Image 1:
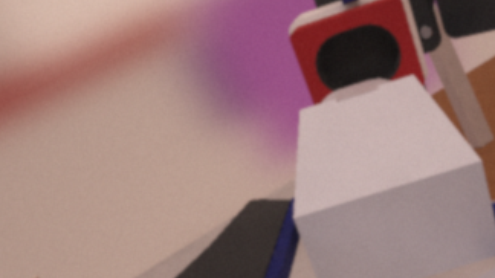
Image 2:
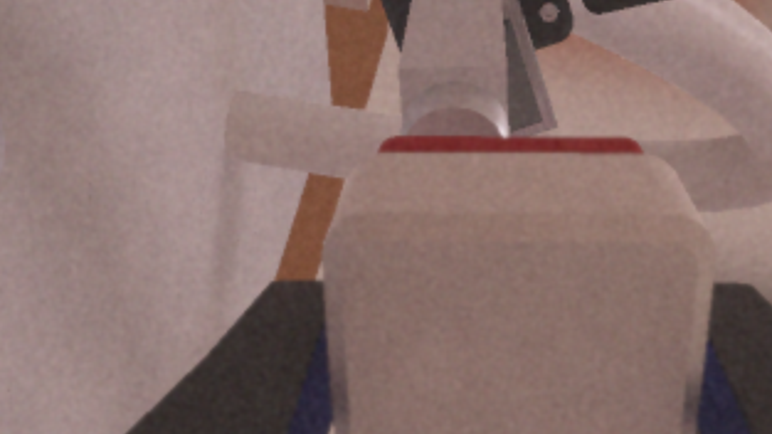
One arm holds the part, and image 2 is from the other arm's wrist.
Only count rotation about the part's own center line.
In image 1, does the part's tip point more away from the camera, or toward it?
away

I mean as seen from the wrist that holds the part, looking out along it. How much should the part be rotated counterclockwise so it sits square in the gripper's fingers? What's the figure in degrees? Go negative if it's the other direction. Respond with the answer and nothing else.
-17

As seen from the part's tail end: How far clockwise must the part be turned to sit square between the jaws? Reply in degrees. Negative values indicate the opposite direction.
17
